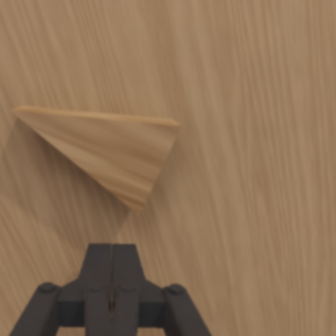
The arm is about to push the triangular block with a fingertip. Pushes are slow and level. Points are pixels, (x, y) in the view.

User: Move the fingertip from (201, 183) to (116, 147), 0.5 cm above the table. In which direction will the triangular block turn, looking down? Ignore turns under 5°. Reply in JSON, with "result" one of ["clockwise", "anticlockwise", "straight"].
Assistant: {"result": "straight"}
